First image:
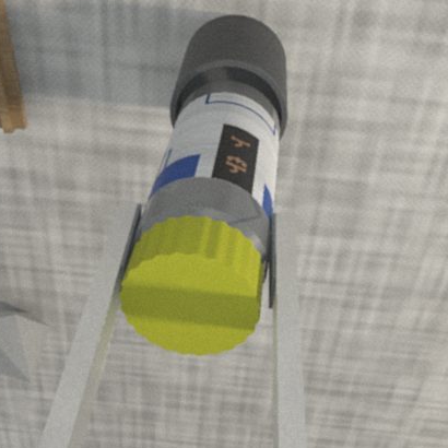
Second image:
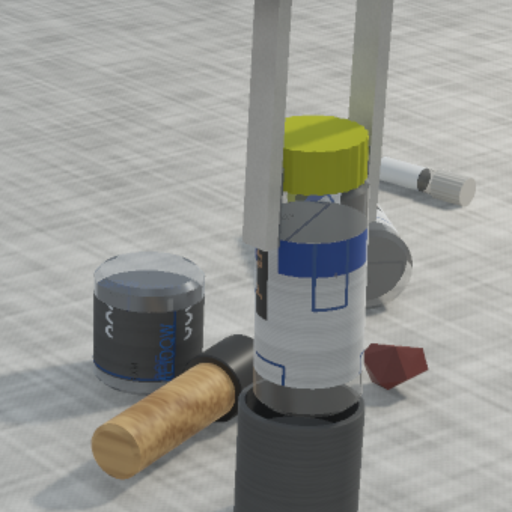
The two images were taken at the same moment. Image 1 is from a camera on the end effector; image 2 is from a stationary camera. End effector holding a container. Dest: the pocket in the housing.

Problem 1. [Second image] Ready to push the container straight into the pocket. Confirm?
Not yet. Move the container 1.6 mm left and 0.9 mm farther from the camera. Then push it straight in.
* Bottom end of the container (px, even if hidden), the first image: (229, 124)
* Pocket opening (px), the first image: (228, 116)
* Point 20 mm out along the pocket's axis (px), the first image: (223, 150)
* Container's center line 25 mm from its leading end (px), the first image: (219, 169)
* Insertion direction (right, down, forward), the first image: [0.06, -0.60, 0.80]
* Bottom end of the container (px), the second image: (307, 396)
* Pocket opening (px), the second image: (301, 400)
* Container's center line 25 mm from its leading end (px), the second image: (309, 314)
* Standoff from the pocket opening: 2.0 mm
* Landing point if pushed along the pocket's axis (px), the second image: (307, 402)
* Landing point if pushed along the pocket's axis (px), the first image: (229, 121)
